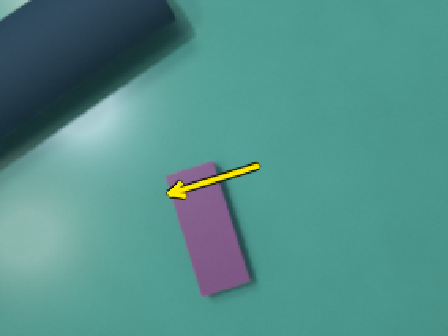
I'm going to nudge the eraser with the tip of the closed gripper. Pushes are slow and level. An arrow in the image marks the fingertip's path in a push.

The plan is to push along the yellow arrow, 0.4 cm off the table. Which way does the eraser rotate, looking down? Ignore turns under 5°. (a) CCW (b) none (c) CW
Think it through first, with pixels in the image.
The push goes from (257, 166) to (170, 193).
In the image, it goes mostly left.
The center of mass is at (207, 227).
The push's line passes above the center of mass.
Pushing left, above the center of mass, turns it counterclockwise.
Answer: a
